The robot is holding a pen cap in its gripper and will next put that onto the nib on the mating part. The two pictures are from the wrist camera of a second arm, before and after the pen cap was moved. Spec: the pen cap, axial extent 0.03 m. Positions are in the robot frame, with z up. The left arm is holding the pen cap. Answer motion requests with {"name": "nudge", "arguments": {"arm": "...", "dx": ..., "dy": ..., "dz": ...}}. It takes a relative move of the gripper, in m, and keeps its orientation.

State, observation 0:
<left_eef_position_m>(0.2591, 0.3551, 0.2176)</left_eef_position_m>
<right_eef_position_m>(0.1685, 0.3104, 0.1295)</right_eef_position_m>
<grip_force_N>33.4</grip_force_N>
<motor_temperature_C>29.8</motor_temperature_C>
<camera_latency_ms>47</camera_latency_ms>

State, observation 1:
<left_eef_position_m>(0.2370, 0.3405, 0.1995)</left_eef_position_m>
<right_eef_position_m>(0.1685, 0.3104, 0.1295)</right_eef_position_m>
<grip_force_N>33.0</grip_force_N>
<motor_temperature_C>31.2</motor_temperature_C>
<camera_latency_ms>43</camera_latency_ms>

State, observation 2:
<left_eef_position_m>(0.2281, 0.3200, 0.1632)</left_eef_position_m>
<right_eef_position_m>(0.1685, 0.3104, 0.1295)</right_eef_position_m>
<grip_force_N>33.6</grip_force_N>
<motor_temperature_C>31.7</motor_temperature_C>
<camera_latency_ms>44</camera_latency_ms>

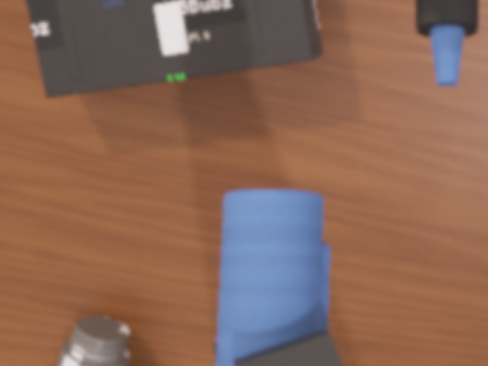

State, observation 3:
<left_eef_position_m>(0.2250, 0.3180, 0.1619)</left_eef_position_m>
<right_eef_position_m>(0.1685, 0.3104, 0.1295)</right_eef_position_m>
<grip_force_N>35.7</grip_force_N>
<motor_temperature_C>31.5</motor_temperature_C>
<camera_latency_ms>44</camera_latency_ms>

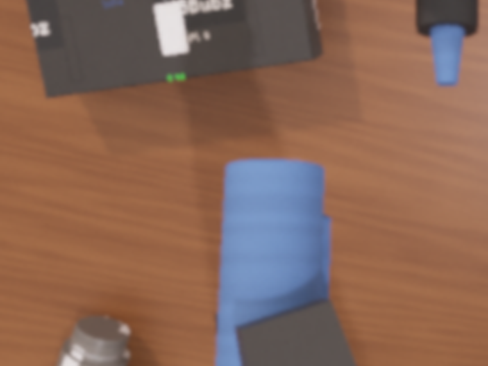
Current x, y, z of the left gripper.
(0.2250, 0.3180, 0.1619)
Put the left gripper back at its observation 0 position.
{"name": "nudge", "arguments": {"arm": "left", "dx": 0.0341, "dy": 0.0371, "dz": 0.0557}}
